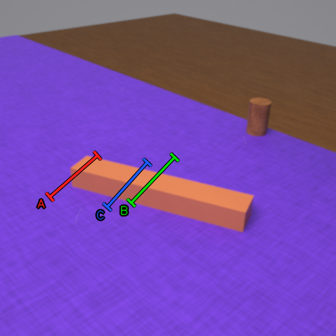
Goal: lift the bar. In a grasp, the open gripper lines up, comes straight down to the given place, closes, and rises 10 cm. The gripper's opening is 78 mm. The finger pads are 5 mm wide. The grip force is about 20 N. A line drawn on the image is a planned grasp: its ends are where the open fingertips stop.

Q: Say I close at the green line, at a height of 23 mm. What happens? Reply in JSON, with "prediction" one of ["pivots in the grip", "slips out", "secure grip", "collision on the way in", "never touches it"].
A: {"prediction": "never touches it"}
